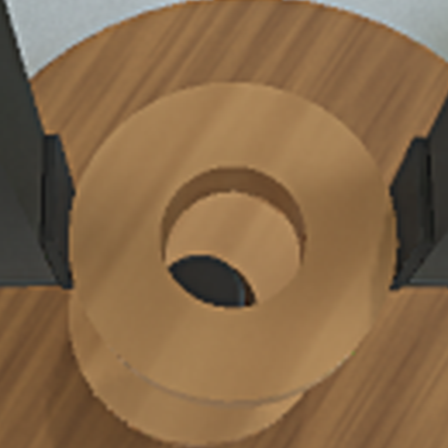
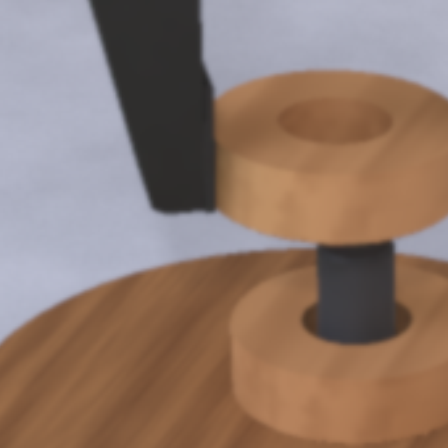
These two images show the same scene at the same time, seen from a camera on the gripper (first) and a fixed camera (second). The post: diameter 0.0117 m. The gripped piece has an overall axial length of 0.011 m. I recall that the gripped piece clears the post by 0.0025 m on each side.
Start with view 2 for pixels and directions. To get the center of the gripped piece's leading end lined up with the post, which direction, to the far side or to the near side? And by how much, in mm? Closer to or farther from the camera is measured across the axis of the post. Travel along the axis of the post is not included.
far side, 4 mm
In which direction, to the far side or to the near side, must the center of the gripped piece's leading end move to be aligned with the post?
far side
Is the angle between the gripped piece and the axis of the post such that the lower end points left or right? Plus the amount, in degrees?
left, 2°
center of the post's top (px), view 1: (200, 296)
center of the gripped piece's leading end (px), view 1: (232, 256)
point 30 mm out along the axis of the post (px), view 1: (203, 243)
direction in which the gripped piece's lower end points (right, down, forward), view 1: [0.04, 0.05, 1.00]
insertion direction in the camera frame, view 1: [0.00, 0.05, 1.00]
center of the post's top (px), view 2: (355, 242)
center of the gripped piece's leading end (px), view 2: (333, 188)
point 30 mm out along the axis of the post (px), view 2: (353, 56)
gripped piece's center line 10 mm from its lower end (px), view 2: (335, 125)
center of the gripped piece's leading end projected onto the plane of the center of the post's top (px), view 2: (334, 254)
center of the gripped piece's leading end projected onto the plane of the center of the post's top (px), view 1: (229, 274)
